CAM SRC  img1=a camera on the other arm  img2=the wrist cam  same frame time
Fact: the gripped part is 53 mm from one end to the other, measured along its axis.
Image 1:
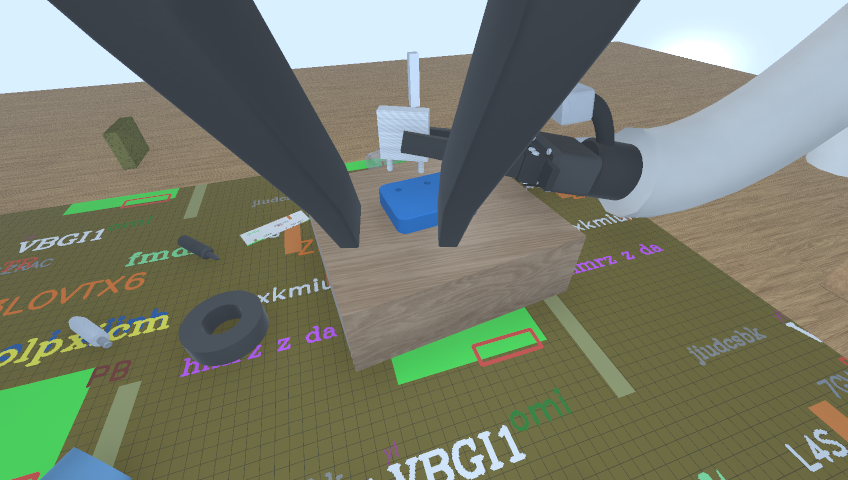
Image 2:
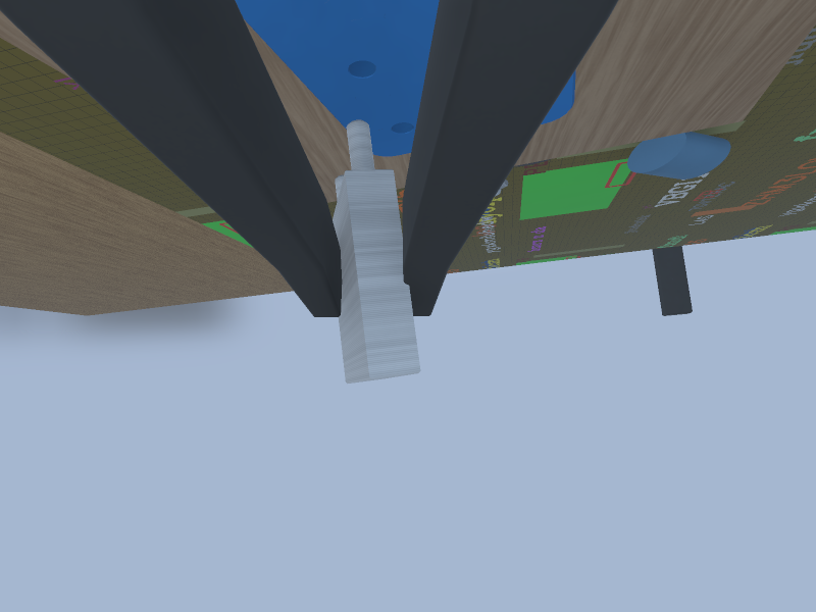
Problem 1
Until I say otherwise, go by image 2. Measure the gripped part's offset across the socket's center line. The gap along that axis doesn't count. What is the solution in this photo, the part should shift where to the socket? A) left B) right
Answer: B
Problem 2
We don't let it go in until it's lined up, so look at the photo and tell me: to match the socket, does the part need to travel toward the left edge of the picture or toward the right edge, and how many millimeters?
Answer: Toward the right edge, 9.0 mm
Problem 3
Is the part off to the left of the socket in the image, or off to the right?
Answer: It's off to the left.
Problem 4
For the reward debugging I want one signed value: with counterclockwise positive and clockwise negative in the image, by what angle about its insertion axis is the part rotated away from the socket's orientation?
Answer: -31°
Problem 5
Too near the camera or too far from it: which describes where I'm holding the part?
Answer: Too far from it.
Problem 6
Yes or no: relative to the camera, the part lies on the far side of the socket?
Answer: Yes
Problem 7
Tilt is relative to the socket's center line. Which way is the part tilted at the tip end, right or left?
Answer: Left
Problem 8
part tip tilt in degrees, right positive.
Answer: -3
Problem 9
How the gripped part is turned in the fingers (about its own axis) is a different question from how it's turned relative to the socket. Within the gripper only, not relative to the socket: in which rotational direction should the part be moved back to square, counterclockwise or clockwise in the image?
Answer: Counterclockwise
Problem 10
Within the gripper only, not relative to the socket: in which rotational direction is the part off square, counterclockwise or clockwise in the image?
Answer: Clockwise
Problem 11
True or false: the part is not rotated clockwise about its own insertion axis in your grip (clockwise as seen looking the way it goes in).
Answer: False
